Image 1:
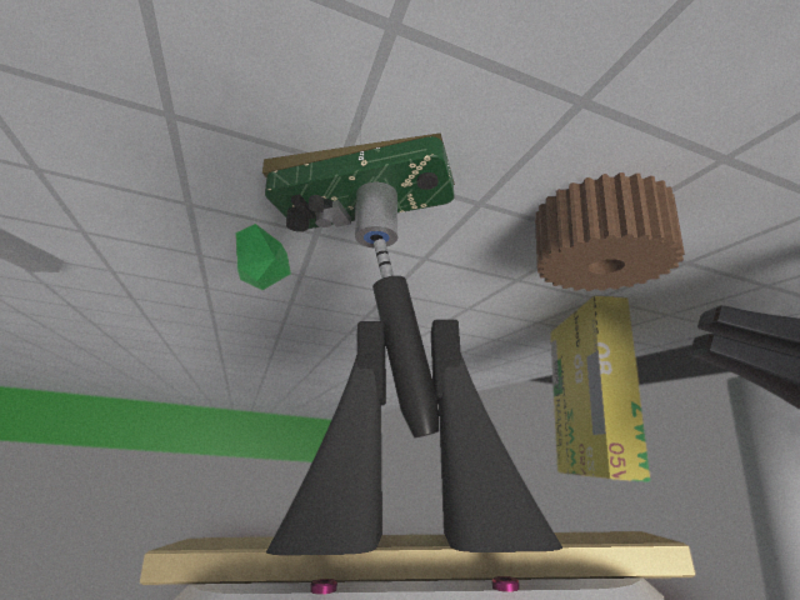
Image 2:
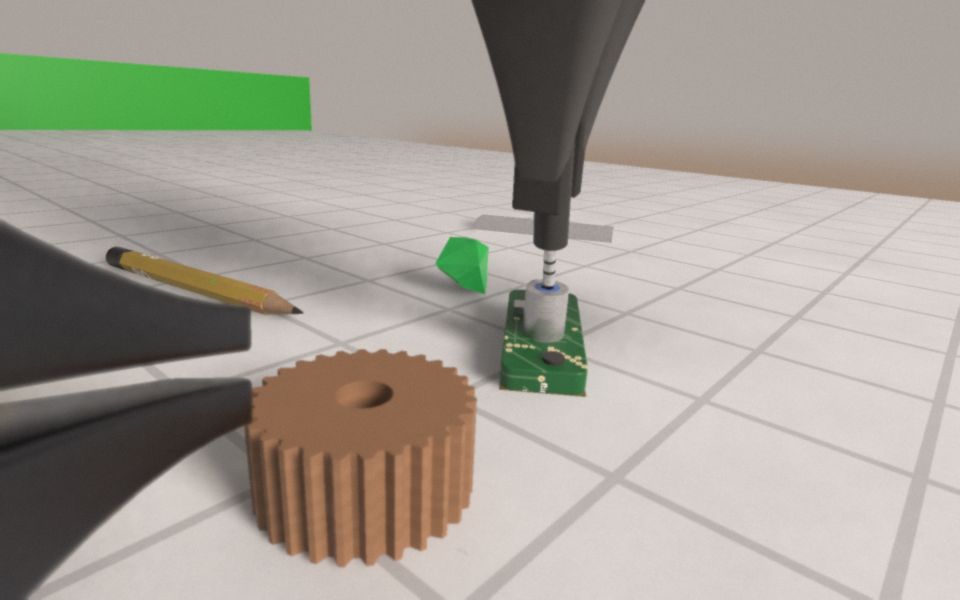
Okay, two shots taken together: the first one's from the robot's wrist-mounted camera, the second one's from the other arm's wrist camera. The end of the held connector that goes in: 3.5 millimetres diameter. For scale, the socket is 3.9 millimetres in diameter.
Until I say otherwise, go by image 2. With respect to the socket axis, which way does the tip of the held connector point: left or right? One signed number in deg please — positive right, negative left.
2.3
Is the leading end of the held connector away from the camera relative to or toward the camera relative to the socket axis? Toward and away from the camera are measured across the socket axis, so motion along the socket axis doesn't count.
toward
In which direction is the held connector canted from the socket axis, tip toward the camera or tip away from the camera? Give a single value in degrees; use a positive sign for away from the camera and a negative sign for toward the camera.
11.9
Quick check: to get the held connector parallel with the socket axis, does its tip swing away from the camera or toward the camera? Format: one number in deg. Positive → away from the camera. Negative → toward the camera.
-11.9
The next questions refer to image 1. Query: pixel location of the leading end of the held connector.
[379, 241]
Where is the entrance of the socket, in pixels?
[376, 237]
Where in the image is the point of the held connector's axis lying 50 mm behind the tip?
[421, 412]
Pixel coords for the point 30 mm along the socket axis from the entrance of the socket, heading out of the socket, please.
[376, 335]
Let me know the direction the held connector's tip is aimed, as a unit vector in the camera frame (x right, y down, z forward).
[-0.23, -0.90, 0.37]
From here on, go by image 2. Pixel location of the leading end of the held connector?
[548, 284]
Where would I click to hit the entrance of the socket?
[547, 287]
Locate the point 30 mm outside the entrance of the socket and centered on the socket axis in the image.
[556, 186]
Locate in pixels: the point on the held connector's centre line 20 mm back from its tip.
[551, 222]
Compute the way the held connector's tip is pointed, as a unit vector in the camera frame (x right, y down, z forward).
[0.03, 0.81, 0.58]
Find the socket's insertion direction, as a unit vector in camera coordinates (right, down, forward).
[-0.04, 0.91, 0.41]
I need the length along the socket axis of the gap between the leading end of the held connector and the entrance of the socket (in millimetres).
1 mm
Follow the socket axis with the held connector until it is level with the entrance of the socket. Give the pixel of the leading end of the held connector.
[548, 288]
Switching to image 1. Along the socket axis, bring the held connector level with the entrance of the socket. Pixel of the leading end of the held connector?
[379, 236]
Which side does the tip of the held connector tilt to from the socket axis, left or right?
left
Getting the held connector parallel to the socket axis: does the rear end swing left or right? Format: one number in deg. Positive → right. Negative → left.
-12.0
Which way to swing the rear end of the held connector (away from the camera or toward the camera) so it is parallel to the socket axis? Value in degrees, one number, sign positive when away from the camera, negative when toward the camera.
1.2
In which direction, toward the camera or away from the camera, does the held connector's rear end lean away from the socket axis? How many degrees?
toward, 1.2°
